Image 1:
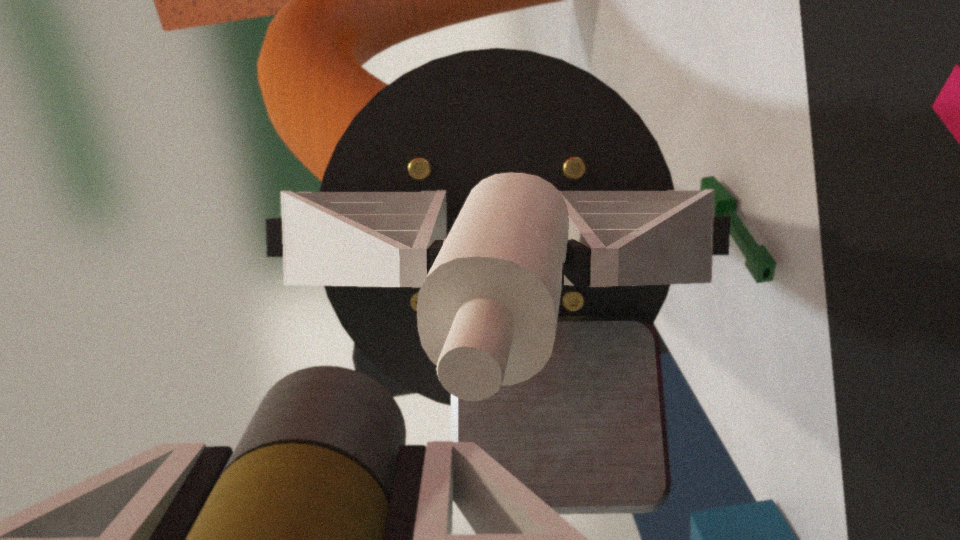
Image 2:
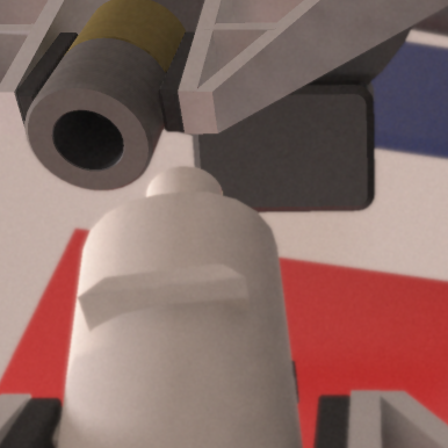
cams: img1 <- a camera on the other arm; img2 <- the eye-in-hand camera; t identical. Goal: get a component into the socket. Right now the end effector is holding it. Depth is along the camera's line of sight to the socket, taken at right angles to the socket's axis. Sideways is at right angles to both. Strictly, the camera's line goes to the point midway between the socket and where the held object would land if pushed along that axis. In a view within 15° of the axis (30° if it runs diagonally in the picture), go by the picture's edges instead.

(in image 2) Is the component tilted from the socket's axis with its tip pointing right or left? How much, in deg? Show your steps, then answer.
Tip at [184, 194]
20 mm back along its center line: [185, 360]
If it were straight, that would be at [136, 346]
The difference has a component of 51.1 px right
At about 13.5 px/mm, that's 51.1 / 13.5 = 3.8 mm
Its back end leans asin(3.8 / 20) = 11° that way, so its tip points left
So: 11° left
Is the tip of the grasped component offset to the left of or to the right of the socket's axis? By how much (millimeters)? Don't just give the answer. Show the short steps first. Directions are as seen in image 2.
Tip at [184, 194], socket at [88, 141]
Gap along the axis ≈ 10.2 mm
Pushed straight in, it lands at [202, 138]
Its miss has a component of 103.8 px right
Scale that way ≈ 10.07 px/mm
Offset = 103.8 / 10.07 = 10.3 mm
So: 10.3 mm right
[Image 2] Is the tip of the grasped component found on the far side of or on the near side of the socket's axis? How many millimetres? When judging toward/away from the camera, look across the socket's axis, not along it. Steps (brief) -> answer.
Image 2: tip at [184, 194], socket at [88, 141]
Image 1: tip at [469, 374], socket at [332, 429]
Let g be the gap along the axis, d the offset away from image 2's camera, and s the offset to the right in image 2
s ≈ 10.3 mm
In image 2 it looks 0.4 mm out along the axis: 0.58 g + 0.81 d - 0.08 s = 0.4
In image 1 it looks 11.2 mm across the axis (right is positive): -0.75 d + 0.66 s = 11.2
Solving: g = 10.3 mm, d = -5.9 mm
So: 5.9 mm to the near side
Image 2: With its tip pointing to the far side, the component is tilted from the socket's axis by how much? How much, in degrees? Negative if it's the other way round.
0
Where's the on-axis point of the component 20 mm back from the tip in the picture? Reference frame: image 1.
[497, 284]
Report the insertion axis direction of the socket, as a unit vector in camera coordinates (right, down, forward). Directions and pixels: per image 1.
[0.00, 0.35, -0.94]
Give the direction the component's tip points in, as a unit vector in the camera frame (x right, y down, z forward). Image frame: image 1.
[-0.16, 0.43, -0.89]
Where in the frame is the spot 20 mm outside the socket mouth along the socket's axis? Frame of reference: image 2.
[23, 263]
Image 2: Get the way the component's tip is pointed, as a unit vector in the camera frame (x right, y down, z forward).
[-0.17, -0.66, 0.73]
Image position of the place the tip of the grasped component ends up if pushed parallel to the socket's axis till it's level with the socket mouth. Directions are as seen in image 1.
[467, 431]
